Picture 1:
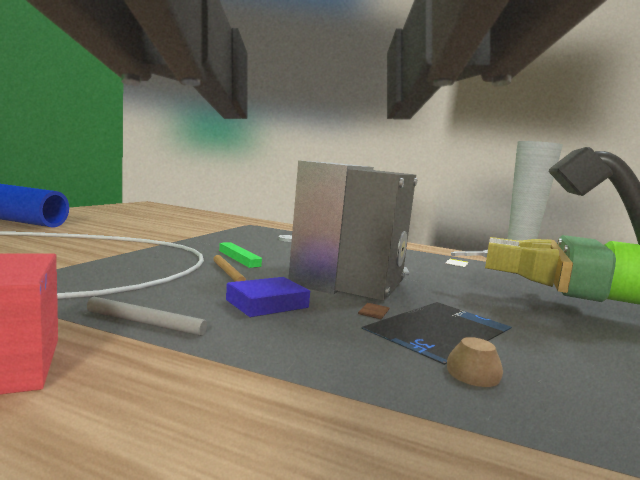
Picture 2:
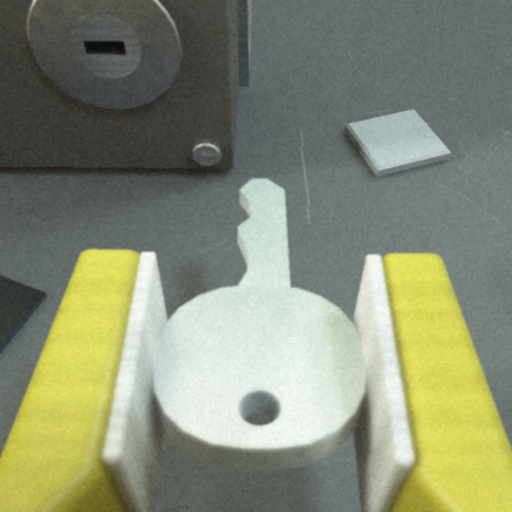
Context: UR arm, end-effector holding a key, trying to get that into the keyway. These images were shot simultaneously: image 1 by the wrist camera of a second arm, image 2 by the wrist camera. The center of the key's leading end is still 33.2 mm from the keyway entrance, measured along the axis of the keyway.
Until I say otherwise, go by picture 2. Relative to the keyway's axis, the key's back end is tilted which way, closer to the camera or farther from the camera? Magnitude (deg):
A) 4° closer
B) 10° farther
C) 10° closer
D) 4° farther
C
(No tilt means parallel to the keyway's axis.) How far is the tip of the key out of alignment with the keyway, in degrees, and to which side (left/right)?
2 degrees, right
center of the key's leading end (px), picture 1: (451, 253)
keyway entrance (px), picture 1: (402, 249)
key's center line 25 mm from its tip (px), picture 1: (484, 253)
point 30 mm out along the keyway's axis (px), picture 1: (443, 255)
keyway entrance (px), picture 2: (105, 47)
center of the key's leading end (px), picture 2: (259, 185)
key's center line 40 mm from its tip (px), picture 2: (259, 413)
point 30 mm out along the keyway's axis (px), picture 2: (68, 155)
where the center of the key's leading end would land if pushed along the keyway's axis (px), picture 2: (261, 62)
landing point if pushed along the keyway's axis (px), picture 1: (409, 247)
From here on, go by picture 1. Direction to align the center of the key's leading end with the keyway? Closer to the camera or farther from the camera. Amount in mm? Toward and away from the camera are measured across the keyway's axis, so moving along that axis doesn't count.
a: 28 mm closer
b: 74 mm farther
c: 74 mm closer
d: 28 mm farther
a
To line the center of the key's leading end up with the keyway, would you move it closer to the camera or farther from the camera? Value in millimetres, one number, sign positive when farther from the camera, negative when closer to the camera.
-28
